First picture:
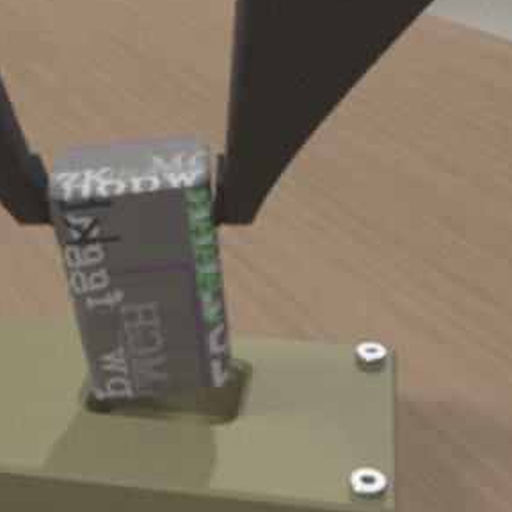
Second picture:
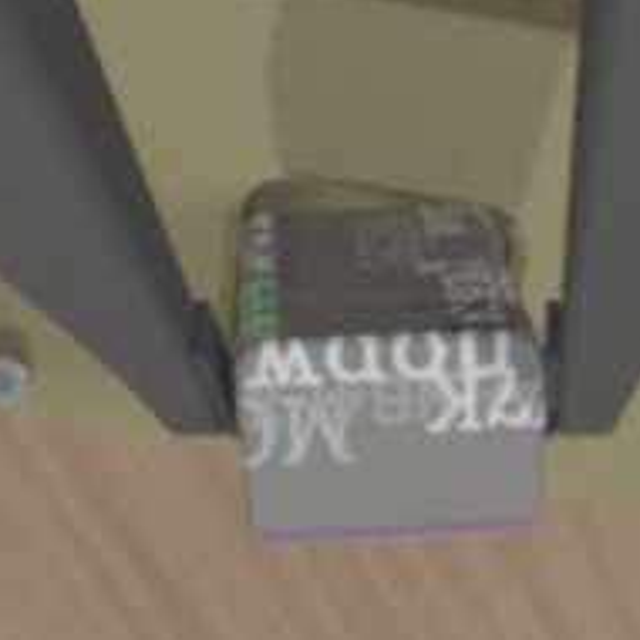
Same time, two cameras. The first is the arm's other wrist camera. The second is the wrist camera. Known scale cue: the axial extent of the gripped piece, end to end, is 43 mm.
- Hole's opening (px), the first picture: (167, 383)
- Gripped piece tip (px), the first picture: (163, 365)
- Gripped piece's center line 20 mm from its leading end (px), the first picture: (149, 280)
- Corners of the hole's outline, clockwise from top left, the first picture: (108, 348), (248, 361), (233, 422), (79, 407)
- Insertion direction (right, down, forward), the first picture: [0.00, 0.86, 0.51]
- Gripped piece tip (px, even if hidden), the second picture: (369, 294)
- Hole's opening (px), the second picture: (369, 296)
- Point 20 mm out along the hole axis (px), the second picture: (357, 373)
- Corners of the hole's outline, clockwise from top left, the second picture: (243, 176), (520, 223), (486, 406), (226, 365)
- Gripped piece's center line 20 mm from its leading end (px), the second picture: (379, 354)
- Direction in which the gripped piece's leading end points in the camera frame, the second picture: [-0.12, -0.49, 0.87]
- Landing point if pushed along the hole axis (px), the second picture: (373, 272)
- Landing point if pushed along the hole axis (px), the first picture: (164, 390)
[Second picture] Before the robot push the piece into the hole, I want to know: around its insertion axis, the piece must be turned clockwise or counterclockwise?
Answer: Clockwise
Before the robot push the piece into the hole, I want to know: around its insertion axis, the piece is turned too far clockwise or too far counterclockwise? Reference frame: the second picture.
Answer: Too far counterclockwise
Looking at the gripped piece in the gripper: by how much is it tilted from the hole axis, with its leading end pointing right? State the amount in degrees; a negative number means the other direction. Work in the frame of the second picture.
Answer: -5
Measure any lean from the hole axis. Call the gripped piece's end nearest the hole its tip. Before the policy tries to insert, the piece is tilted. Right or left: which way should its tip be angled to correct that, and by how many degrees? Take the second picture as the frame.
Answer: Right, 5 degrees
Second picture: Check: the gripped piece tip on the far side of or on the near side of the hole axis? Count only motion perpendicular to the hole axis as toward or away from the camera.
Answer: Near side
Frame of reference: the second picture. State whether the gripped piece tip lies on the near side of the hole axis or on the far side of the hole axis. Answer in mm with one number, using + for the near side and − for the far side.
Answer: 2.9
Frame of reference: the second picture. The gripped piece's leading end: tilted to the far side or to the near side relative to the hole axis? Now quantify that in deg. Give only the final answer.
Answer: Far side, 7°
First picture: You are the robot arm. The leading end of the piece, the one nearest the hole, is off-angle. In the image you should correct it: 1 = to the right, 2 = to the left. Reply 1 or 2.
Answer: 2
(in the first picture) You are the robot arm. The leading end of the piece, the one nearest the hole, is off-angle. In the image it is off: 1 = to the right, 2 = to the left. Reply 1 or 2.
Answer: 1
